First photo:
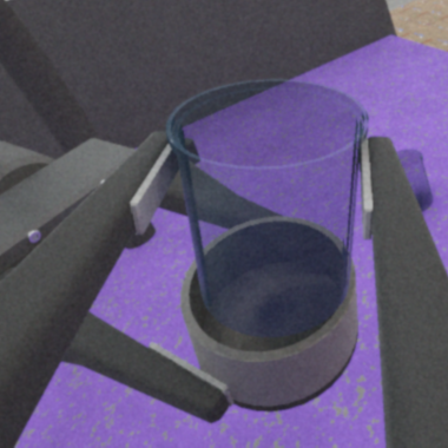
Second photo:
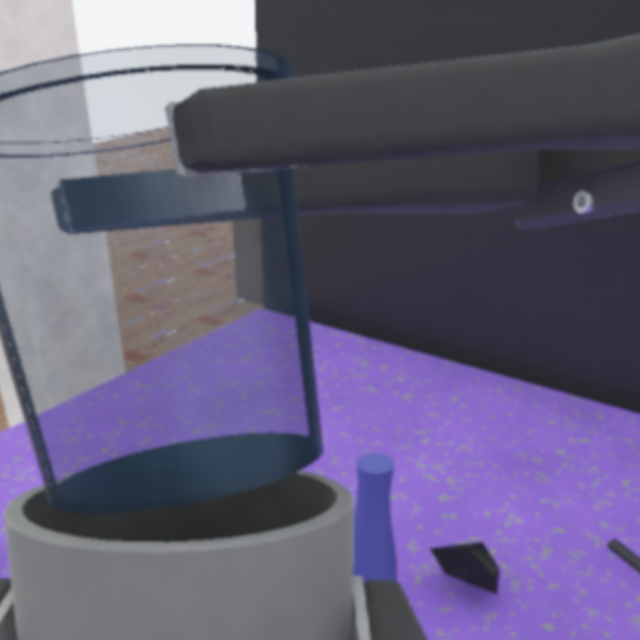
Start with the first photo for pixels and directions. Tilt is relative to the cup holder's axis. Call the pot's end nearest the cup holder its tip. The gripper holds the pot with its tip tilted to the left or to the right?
The tip is tilted to the left.
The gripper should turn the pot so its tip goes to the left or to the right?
So the tip goes to the right.
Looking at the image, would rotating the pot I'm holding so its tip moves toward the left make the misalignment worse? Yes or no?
Yes
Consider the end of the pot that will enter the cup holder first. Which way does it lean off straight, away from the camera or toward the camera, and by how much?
Toward the camera, 7°
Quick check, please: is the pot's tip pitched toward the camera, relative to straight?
Yes
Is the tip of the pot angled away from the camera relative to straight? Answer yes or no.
no
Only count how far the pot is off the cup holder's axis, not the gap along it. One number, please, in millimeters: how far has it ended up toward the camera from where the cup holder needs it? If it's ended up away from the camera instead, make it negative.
+2.8 mm
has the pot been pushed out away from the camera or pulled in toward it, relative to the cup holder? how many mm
pulled in toward the camera, 2.8 mm
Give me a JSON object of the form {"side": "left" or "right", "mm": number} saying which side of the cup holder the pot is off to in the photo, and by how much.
{"side": "right", "mm": 2.2}
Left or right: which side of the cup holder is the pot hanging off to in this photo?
right
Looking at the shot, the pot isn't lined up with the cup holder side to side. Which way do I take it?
Left
